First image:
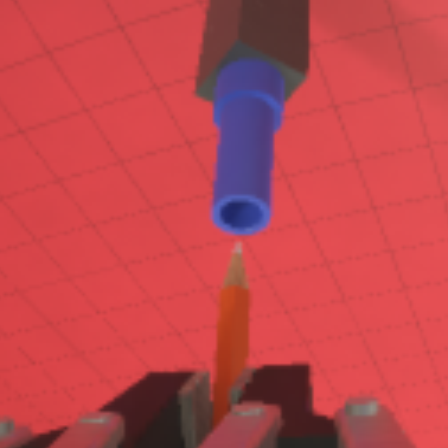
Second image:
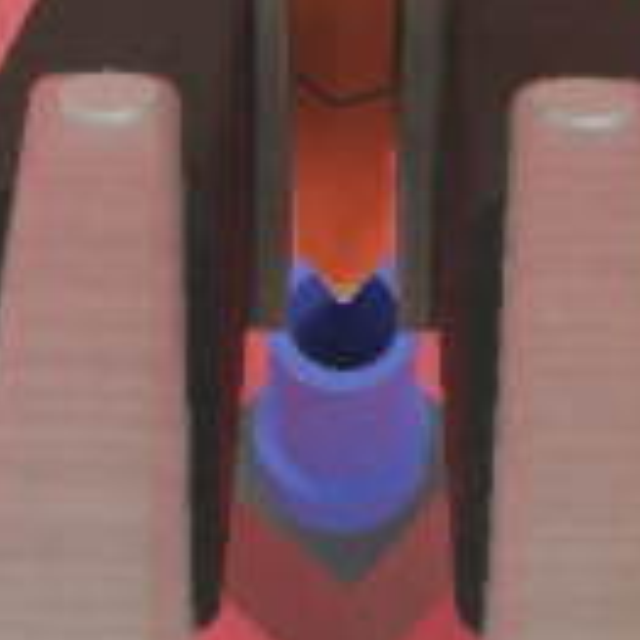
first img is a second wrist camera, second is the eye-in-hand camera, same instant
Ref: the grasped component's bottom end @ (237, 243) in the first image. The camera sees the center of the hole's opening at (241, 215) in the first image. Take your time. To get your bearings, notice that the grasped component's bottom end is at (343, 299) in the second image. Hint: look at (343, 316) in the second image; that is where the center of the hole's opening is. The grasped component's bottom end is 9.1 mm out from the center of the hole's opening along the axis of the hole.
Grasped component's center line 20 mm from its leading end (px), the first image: (233, 323)
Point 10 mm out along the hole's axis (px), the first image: (238, 251)
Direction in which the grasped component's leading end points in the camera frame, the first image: [-0.05, -0.86, 0.51]
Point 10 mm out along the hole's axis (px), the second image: (344, 277)
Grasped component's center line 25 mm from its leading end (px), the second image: (345, 185)
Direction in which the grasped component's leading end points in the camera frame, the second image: [0.01, 0.50, 0.86]
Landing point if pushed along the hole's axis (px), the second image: (343, 334)
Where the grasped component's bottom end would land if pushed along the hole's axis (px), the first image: (240, 210)
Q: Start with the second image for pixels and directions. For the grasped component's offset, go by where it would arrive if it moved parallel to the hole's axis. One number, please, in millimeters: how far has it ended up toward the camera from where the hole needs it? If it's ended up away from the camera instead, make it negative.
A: +1.6 mm
